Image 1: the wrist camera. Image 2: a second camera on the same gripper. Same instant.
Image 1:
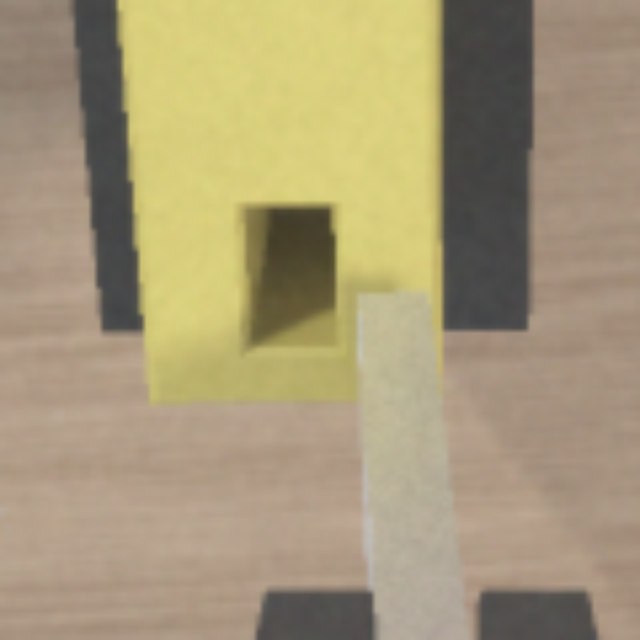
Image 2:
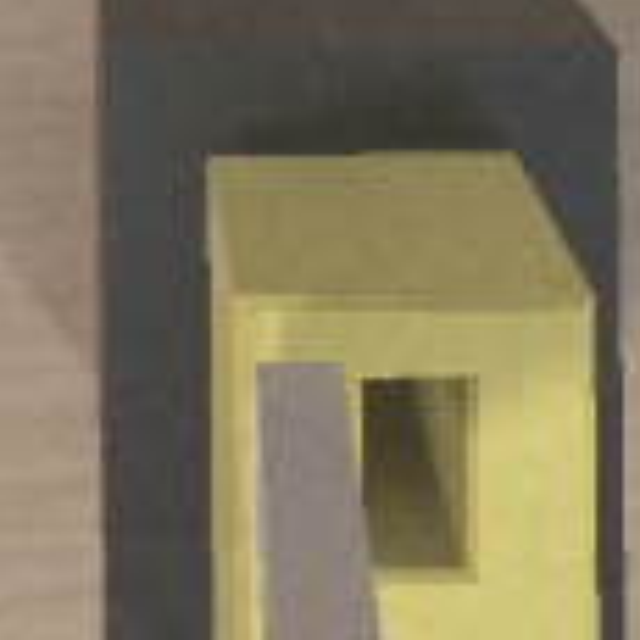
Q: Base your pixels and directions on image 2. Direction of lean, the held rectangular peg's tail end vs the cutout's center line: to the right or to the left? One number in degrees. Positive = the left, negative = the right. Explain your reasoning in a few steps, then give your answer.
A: Leading end at (299, 448)
20 mm back along its center line: (312, 593)
If it were straight, that would be at (330, 598)
The difference has a component of 16.1 px to the left
At about 15.61 px/mm, that's 16.1 / 15.61 = 1.0 mm
Its tail end leans asin(1.0 / 20) = 3° that way, so its leading end points to the right
Answer: +3

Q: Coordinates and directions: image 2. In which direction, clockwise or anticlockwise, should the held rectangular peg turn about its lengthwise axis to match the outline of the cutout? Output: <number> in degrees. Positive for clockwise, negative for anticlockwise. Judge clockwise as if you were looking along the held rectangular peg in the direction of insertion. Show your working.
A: Across its leading end, its midline runs from (256, 447) to (342, 450)
Matched to the cutout, that would run from (256, 448) to (342, 449)
So it's rolled about 0°
Answer: 0

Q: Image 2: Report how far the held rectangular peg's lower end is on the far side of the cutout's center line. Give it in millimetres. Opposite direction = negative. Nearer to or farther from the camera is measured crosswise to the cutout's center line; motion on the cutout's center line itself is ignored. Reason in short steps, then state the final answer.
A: Image 2: leading end at (299, 448), cutout at (415, 478)
Image 1: leading end at (393, 352), cutout at (291, 281)
Let g be the gap along the axis, d the offset away from image 2's camera, and s the offset to the right in image 2
s ≈ -7.8 mm
In image 2 it looks -4.1 mm out along the axis: 0.45 g + 0.89 d + 0.04 s = -4.1
In image 1 it looks 5.1 mm out along the axis: 0.47 g - 0.81 d + 0.34 s = 5.1
Solving: g = 4.9 mm, d = -6.7 mm
Answer: -6.7

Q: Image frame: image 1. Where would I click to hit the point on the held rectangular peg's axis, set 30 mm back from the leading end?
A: (409, 554)

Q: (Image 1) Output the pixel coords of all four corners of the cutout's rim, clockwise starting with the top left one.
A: (242, 209), (333, 209), (337, 351), (249, 351)

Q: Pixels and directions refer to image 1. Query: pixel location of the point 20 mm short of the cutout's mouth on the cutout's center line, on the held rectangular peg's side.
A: (276, 397)

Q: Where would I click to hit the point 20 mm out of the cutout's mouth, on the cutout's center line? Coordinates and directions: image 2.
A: (462, 626)

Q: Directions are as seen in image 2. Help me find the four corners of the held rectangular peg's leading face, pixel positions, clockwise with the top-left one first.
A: (255, 359), (341, 361), (342, 538), (256, 536)

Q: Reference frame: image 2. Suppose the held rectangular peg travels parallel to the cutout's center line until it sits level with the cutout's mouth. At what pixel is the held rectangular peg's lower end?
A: (292, 417)

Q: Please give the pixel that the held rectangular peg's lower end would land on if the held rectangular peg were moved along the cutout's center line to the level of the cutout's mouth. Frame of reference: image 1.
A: (394, 325)

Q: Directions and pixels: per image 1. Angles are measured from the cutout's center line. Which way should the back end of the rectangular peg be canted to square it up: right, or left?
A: It should be canted left.
